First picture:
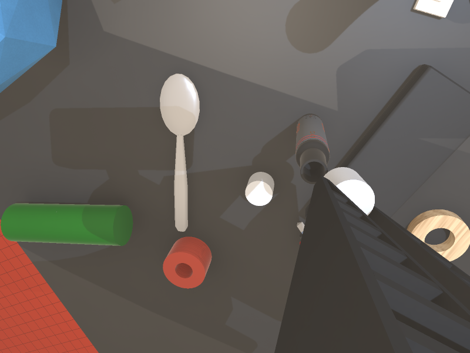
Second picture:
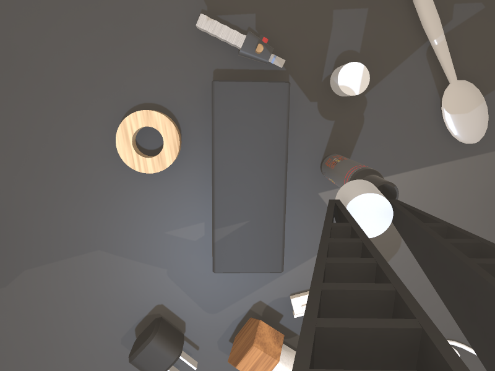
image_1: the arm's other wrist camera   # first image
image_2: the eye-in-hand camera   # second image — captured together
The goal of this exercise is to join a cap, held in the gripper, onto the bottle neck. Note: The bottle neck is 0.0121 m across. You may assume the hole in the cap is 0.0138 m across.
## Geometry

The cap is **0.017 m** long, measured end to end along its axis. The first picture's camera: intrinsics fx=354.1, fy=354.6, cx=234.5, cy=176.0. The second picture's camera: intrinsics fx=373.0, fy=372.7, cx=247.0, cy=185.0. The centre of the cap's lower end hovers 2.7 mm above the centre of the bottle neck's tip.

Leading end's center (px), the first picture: [340, 187]
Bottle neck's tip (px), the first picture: [313, 172]
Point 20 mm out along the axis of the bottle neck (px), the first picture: [315, 190]
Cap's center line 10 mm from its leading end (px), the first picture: [346, 195]
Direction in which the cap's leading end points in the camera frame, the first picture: [0.04, -0.32, 0.95]
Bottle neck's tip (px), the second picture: [385, 195]
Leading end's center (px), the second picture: [357, 200]
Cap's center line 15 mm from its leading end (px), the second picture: [366, 214]
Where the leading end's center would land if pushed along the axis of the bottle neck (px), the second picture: [355, 198]
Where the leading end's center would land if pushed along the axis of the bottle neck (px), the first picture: [340, 184]

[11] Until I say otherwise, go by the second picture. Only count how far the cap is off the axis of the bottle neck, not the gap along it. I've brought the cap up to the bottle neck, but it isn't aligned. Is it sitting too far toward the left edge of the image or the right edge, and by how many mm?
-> The left edge, 13 mm

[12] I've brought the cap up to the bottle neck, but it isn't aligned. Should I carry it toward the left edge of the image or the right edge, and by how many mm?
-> The right edge, 13 mm

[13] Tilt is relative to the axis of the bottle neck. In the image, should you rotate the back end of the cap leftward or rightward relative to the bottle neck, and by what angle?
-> Rightward, 5°

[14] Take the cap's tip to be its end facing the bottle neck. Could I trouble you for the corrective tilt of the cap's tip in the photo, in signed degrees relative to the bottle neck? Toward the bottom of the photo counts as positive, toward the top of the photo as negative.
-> +7°

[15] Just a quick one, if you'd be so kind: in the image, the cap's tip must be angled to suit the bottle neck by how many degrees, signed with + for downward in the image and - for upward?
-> +7°

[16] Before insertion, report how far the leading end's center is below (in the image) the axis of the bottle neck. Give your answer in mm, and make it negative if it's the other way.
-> 1

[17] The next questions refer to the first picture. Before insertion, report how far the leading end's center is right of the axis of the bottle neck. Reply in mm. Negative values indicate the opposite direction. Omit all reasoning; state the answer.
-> 10

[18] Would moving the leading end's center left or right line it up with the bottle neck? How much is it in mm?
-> Left, 10 mm
